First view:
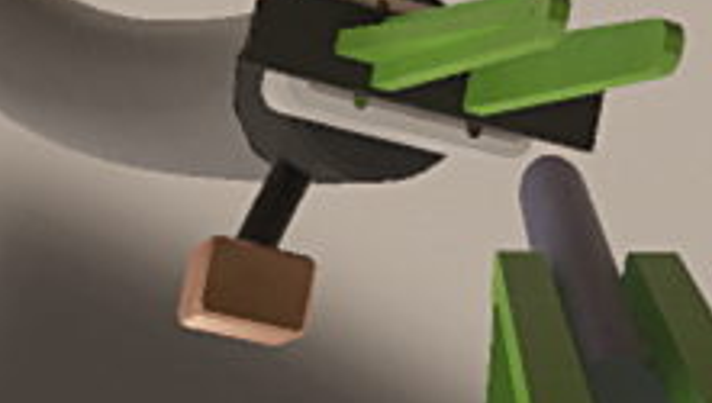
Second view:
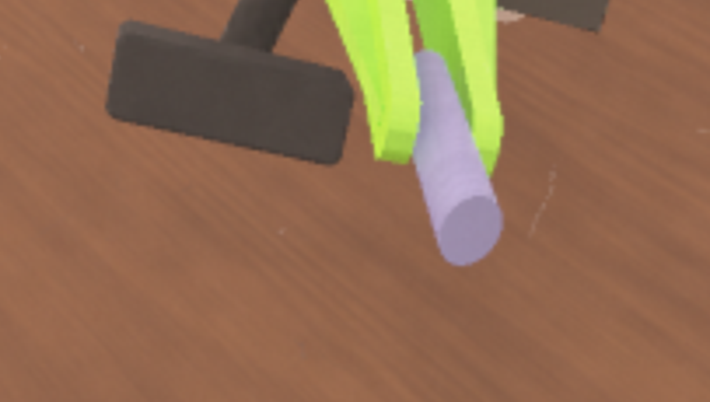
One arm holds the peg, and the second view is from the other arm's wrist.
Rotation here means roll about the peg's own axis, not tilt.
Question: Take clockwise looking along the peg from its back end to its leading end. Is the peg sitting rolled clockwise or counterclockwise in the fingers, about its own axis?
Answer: counterclockwise
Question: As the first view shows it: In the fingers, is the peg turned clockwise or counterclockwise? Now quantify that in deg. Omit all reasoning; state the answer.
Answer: counterclockwise, 13°
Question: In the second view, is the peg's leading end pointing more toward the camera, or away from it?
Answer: toward
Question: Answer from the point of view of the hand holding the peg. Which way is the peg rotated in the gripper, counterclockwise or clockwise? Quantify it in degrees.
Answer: counterclockwise, 13°
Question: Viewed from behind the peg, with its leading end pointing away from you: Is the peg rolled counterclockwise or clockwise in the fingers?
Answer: counterclockwise
